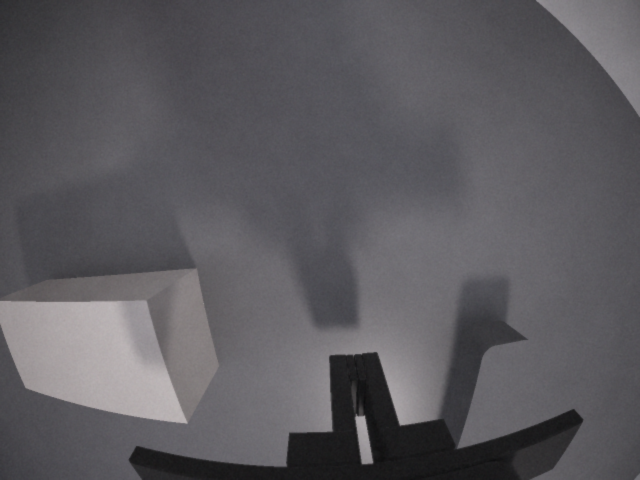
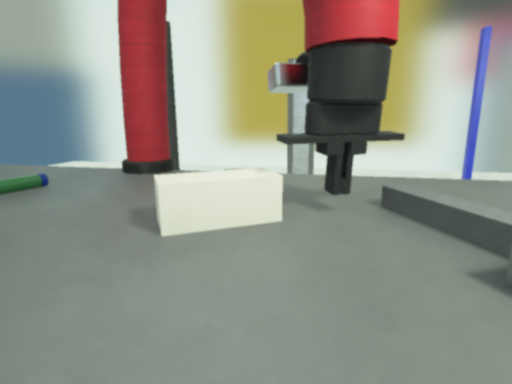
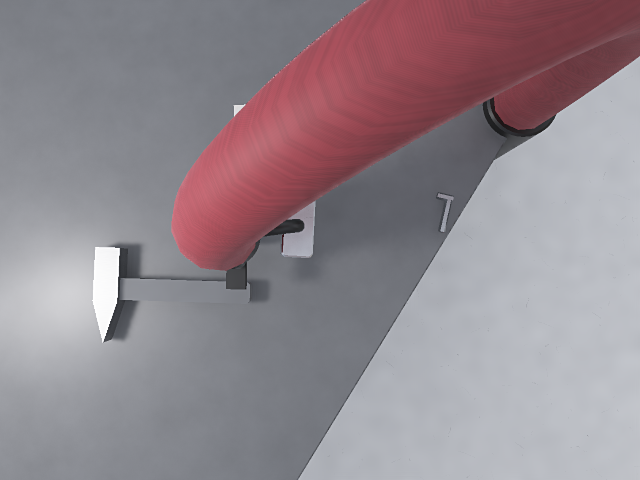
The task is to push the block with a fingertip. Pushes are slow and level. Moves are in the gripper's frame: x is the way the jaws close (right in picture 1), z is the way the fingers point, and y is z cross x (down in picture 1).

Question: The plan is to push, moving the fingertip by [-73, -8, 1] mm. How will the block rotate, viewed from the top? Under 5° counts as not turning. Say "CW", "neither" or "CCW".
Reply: neither
